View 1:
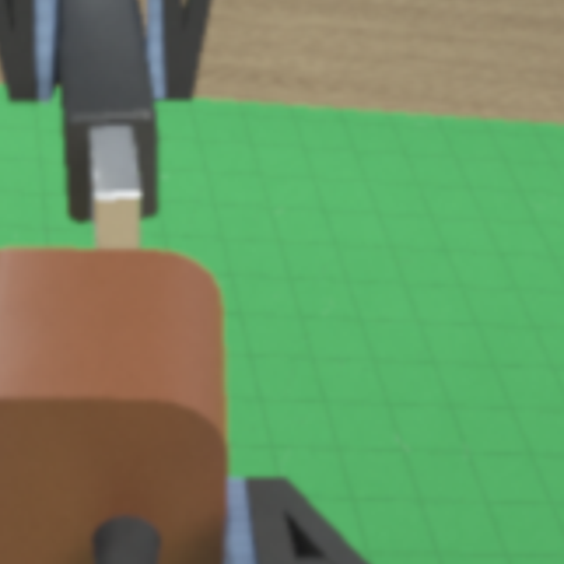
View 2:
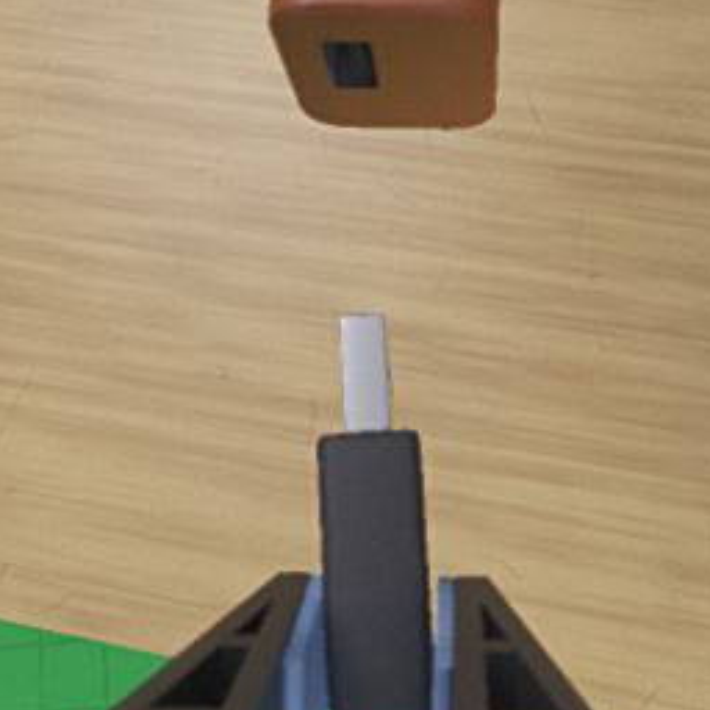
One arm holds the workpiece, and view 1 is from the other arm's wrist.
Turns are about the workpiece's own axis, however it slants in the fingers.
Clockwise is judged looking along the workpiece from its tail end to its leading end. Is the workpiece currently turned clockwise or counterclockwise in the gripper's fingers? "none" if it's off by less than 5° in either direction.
none
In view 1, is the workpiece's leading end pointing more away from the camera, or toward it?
toward
